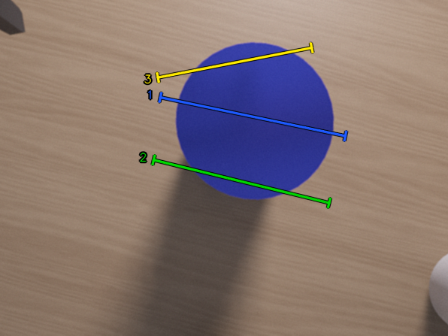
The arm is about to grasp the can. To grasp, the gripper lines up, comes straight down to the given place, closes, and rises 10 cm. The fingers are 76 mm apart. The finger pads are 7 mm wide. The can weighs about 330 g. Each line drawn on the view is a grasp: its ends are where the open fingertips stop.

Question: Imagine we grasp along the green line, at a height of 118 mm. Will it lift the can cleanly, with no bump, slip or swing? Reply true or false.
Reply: false
